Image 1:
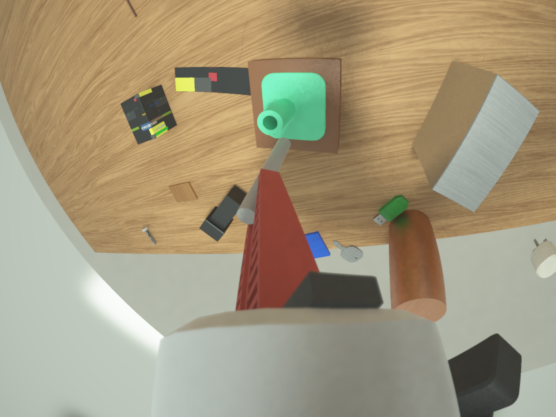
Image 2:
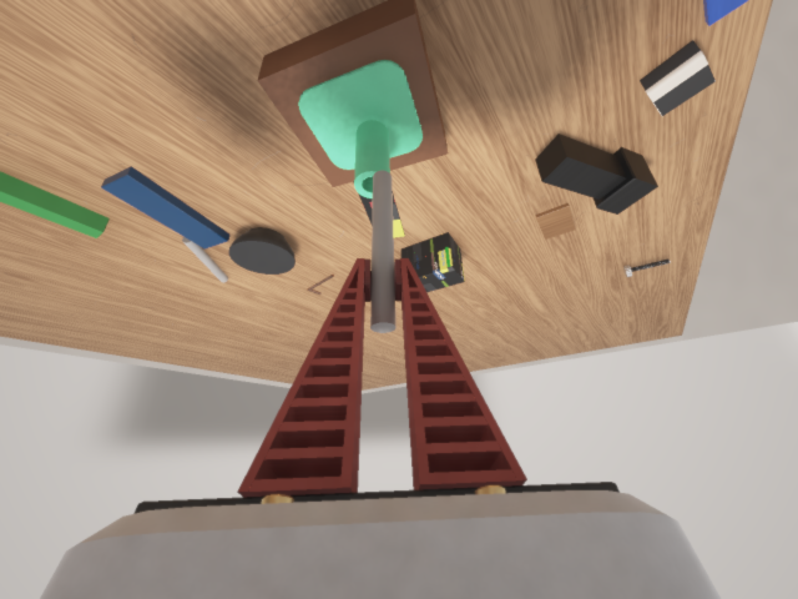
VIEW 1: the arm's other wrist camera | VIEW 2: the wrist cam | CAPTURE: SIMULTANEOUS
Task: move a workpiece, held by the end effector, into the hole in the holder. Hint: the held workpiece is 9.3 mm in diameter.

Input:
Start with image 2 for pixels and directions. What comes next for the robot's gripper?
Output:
Swing the workpiece's back end 4° away from the camera, pivoting on its tip. Move the workpiece 5.1 mm left and 16.3 mm away from the camera. Then slide it straight in.
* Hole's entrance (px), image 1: [269, 123]
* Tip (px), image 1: [284, 143]
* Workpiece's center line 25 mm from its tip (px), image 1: [275, 159]
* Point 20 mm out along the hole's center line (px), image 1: [260, 132]
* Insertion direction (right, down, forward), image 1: [0.29, -0.60, 0.75]
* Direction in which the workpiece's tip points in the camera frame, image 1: [0.23, -0.62, 0.75]
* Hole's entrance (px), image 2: [372, 185]
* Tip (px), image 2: [382, 178]
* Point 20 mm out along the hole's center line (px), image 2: [372, 214]
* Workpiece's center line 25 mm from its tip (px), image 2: [382, 217]
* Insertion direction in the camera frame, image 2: [-0.03, -0.90, 0.43]
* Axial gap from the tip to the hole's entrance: 11.7 mm
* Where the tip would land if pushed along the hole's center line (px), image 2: [382, 160]
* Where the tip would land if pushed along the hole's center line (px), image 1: [288, 137]
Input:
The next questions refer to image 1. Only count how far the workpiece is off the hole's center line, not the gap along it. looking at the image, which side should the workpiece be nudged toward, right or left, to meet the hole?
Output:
left
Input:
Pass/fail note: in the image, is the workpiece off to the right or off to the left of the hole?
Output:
Off to the right
